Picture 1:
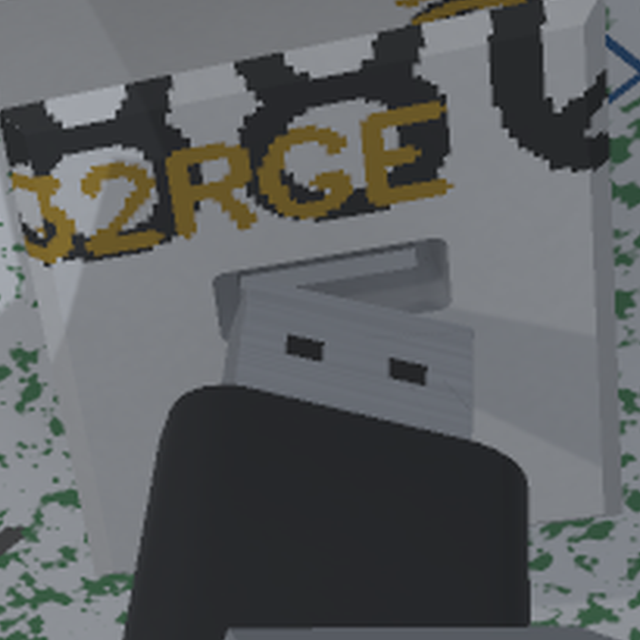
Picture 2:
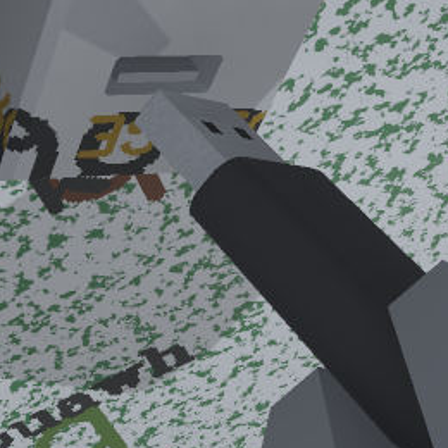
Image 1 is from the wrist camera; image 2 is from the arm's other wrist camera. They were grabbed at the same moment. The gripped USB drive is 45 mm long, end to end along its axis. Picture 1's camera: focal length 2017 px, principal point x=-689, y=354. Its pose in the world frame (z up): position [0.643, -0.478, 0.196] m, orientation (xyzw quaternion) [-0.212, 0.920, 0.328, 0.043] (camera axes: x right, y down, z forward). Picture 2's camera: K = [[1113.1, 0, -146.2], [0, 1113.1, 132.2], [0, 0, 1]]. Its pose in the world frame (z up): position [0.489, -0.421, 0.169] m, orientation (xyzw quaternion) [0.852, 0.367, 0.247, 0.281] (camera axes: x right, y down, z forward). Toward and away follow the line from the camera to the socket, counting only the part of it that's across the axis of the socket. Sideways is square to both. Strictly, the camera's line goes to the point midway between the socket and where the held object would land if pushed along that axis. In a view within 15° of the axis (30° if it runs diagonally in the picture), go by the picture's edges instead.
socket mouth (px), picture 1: x=330, y=291
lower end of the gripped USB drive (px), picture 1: x=348, y=329
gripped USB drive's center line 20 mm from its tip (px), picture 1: x=327, y=562
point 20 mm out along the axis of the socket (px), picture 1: x=398, y=505
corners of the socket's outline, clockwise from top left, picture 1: x=211, y=275, x=446, y=235, x=452, y=308, x=222, y=344
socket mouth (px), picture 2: x=163, y=75
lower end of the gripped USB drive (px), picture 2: x=180, y=112
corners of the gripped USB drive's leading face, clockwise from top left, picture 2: x=157, y=87, x=227, y=102, x=201, y=134, x=131, y=122
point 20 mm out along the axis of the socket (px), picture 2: x=251, y=207
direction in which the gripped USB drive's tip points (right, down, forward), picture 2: [-0.41, -0.64, 0.65]
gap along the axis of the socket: 5.2 mm
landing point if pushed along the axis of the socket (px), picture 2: x=159, y=81
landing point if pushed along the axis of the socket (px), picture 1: x=332, y=280
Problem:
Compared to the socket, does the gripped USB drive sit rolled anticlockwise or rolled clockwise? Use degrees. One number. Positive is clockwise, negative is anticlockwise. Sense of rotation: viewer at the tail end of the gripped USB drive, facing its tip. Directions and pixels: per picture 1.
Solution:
21
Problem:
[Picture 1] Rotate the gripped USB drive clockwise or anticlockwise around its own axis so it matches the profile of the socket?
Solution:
anticlockwise
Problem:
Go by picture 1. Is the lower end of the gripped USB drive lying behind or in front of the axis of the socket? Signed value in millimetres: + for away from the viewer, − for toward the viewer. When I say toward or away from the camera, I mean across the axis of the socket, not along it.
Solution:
-0.8
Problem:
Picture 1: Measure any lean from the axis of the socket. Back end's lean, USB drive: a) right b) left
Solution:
b
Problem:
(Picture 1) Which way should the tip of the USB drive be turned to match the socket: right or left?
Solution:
Left
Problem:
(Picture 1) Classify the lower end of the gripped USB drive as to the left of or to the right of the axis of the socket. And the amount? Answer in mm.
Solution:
right, 0.3 mm
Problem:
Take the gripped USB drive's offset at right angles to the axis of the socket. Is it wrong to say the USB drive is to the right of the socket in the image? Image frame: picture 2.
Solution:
Yes
